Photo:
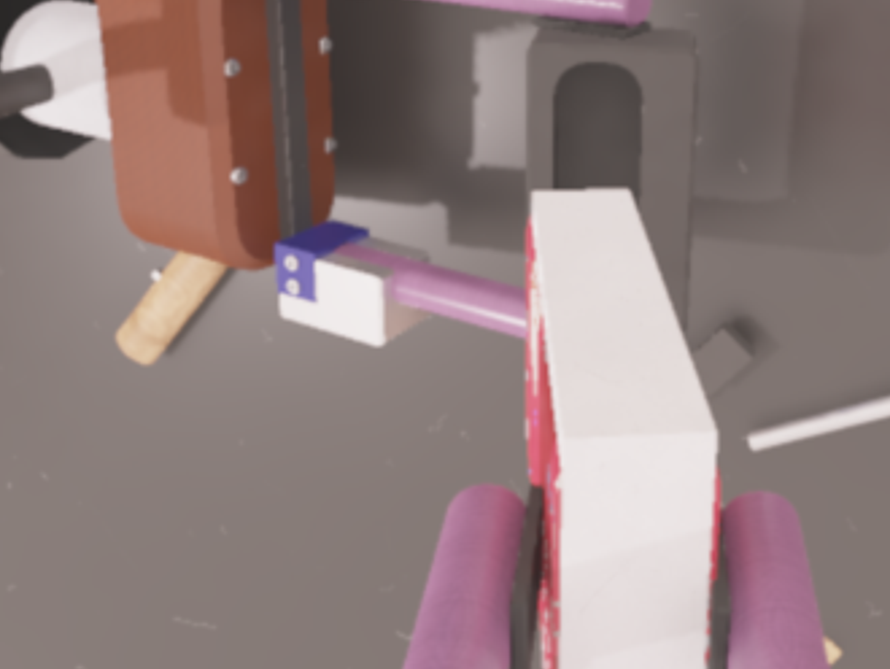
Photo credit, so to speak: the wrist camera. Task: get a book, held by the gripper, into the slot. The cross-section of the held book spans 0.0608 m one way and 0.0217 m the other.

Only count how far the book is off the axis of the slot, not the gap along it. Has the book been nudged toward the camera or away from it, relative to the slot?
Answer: Away from it
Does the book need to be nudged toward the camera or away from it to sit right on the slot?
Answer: Toward it
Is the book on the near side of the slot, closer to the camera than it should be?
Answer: No
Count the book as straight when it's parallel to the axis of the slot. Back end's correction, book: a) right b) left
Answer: b
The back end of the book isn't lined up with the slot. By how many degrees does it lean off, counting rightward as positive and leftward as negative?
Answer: +8°
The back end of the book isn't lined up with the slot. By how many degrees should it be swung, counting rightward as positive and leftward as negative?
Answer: -8°
